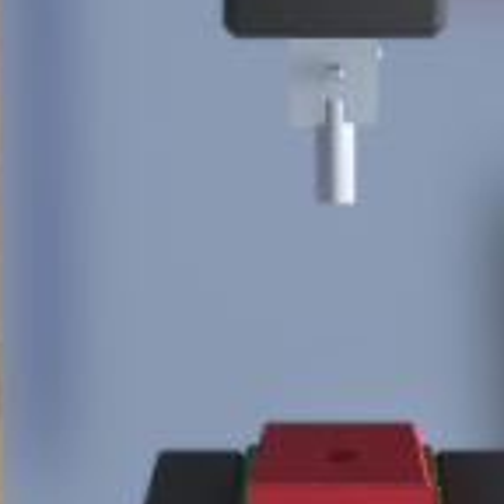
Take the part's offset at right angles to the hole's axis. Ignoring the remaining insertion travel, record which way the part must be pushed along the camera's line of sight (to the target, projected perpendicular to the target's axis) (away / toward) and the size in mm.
Toward, 2.8 mm
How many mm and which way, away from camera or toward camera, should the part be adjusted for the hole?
2.8 mm toward the camera.
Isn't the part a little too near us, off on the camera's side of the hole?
No
